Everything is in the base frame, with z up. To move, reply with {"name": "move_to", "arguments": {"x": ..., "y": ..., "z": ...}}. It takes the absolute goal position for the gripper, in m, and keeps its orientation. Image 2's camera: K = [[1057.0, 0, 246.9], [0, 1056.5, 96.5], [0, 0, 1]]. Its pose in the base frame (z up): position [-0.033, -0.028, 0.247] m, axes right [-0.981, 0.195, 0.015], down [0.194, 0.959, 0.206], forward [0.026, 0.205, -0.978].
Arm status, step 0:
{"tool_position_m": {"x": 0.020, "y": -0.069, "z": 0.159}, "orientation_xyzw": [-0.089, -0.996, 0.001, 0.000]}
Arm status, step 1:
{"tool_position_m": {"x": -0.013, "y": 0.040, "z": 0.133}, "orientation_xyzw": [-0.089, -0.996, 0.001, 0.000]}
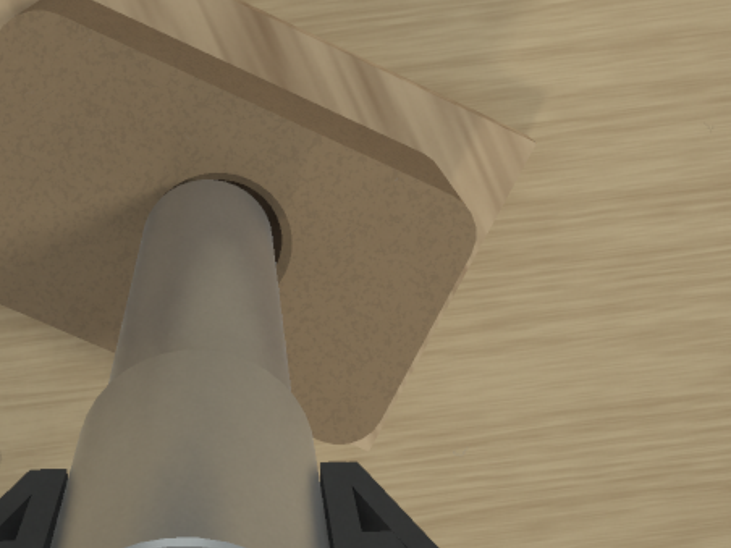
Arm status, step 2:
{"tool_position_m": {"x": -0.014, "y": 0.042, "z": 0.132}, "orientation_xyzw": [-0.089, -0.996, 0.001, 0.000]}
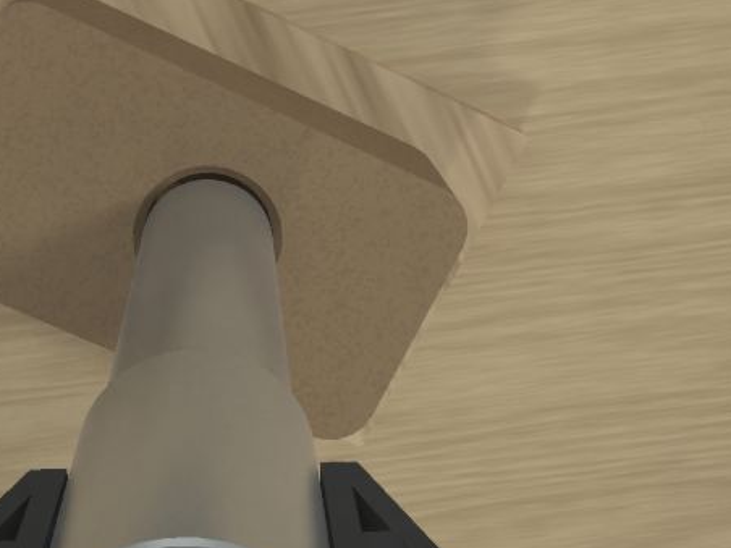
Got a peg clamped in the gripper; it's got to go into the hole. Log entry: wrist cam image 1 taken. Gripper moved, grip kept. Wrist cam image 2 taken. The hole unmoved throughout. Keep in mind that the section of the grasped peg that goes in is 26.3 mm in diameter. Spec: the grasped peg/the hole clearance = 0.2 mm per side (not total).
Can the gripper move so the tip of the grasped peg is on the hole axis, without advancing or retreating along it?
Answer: {"name": "move_to", "arguments": {"x": -0.014, "y": 0.042, "z": 0.132}}
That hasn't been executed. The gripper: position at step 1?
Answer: {"x": -0.013, "y": 0.040, "z": 0.133}
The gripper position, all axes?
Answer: {"x": -0.014, "y": 0.042, "z": 0.132}
